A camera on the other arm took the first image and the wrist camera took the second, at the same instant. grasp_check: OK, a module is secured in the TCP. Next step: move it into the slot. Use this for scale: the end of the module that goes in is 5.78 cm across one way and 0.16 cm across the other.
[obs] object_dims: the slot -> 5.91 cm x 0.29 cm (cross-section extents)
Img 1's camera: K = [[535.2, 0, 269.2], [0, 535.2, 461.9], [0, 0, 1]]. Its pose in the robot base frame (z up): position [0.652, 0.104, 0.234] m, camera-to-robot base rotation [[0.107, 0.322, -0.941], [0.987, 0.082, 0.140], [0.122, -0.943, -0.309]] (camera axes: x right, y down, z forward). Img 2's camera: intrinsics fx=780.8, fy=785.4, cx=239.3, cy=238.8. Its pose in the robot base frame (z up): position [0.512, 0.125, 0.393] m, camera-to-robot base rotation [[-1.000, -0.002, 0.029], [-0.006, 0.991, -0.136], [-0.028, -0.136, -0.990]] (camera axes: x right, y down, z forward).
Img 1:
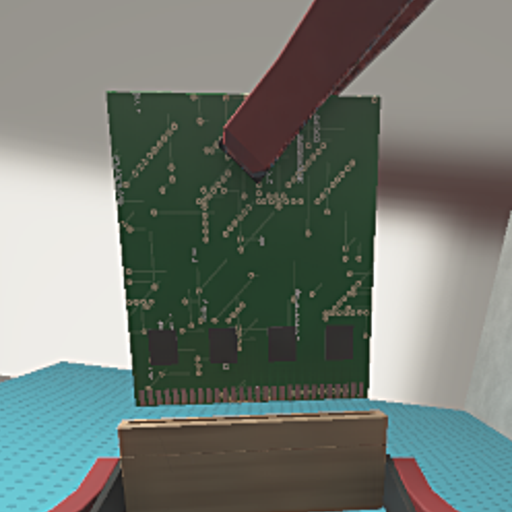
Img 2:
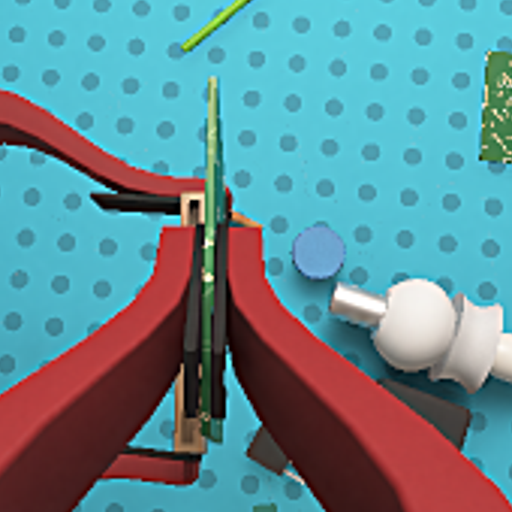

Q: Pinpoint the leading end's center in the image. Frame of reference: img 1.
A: x=254, y=402

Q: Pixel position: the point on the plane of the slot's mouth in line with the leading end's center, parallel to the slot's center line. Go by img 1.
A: x=254, y=411

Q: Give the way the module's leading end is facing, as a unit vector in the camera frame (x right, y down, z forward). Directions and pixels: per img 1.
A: [0.02, 0.95, 0.30]

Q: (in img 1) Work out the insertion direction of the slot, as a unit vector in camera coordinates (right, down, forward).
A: [0.02, 0.95, 0.30]

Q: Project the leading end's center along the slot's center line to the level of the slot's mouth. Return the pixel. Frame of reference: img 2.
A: x=221, y=319

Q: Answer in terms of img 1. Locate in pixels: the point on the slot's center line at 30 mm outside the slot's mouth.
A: x=251, y=284

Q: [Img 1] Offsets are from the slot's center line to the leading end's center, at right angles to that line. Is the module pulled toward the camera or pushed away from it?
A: pushed

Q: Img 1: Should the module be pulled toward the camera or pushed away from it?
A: pulled

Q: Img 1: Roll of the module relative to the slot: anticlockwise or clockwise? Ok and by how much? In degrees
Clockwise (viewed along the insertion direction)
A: 0.0°

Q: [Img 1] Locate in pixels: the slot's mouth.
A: x=254, y=417

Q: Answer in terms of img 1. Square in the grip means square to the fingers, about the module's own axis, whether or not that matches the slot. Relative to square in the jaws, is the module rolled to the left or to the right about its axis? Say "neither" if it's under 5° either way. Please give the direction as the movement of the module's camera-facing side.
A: neither

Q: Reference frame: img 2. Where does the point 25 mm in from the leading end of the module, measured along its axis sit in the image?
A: x=217, y=296

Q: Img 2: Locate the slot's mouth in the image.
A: x=191, y=316

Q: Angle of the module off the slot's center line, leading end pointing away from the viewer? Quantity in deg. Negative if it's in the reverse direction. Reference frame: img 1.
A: 0.0

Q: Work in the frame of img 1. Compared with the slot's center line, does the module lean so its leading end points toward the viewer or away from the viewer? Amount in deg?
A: 0.0°

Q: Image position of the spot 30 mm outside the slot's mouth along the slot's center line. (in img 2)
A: x=182, y=290

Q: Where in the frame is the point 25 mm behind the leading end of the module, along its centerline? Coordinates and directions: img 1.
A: x=251, y=296

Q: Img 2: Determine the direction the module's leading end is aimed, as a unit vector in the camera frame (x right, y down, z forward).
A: [0.01, 0.27, 0.96]

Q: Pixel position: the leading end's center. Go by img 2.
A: x=221, y=317
